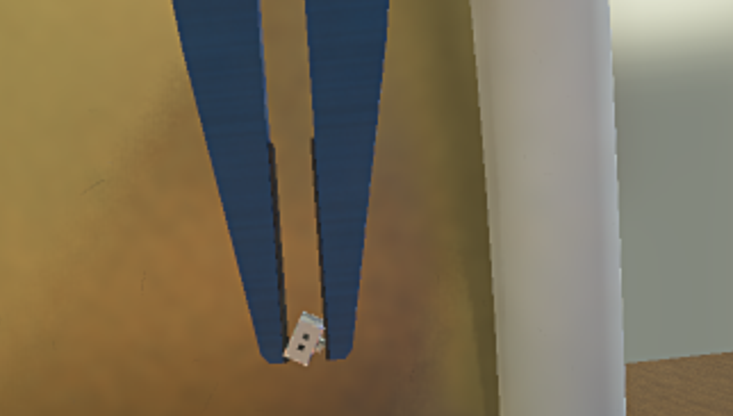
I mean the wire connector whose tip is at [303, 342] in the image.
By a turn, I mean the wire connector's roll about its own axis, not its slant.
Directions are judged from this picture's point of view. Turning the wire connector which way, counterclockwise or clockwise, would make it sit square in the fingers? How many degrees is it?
counterclockwise, 28.1°
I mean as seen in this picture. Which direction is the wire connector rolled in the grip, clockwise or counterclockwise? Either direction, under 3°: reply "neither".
clockwise
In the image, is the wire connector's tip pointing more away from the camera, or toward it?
toward
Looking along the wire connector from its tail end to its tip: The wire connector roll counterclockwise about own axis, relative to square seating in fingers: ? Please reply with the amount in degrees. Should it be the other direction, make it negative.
28.1
